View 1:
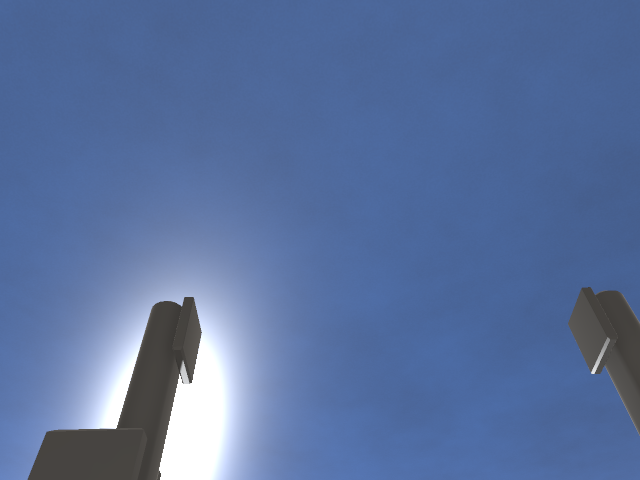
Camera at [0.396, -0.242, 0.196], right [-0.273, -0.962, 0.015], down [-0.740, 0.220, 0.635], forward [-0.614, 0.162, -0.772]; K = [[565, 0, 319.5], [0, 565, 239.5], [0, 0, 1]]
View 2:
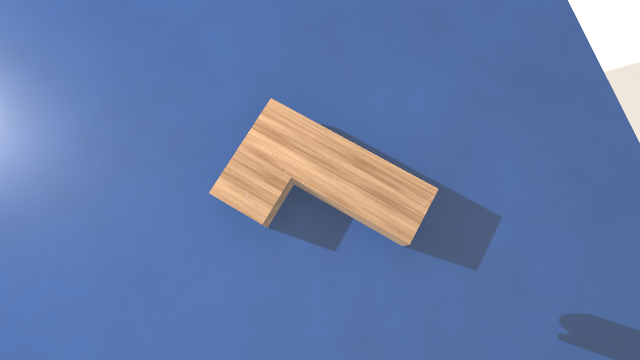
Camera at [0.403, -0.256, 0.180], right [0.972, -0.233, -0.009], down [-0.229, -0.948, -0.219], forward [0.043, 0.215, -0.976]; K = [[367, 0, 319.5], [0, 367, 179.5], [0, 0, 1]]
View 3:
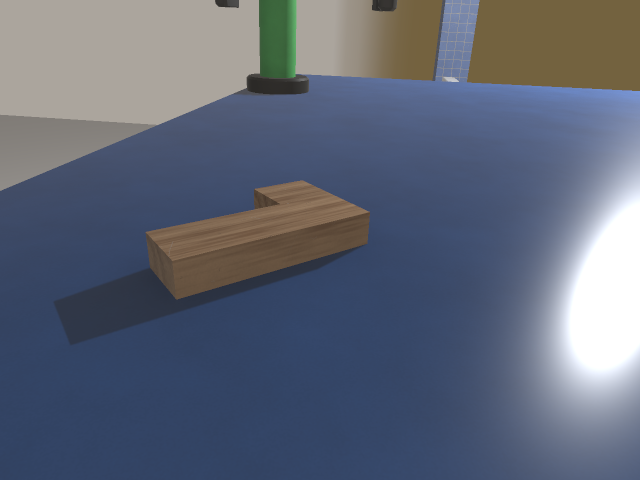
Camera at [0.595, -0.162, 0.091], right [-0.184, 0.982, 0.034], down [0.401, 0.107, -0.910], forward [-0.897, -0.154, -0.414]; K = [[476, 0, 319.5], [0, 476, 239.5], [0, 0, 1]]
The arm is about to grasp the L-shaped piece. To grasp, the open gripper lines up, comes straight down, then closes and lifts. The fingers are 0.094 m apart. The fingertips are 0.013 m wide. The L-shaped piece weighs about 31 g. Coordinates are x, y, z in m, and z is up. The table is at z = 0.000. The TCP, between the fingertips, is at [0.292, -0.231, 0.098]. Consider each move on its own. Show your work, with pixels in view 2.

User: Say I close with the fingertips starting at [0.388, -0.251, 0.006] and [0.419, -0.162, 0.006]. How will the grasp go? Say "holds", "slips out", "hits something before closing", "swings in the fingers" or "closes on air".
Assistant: Open fingertips: [289, 259] and [310, 74]
Their height above the table: 0.006 m
Way in: clear.
The fingers overlap it by 0.009 m from their tips.
Width at the pads: 0.041 m
Once gripped, the pads press on it about 20° from head-on.
Weight: about 31 g
Center of mass: [318, 175], 0.013 m horizontally from the middle of where it's gripped
The pads can hold that.
Answer: holds

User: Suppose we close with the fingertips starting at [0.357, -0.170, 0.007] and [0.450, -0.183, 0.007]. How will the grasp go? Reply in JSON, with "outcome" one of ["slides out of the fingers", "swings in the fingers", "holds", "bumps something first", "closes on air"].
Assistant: Open fingertips: [194, 114] and [379, 97]
Their height above the table: 0.007 m
Way in: clear.
The fingers overlap it by 0.008 m from their tips.
They meet a corner or a slope.
That's too steep for friction to hold.
Answer: {"outcome": "slides out of the fingers"}
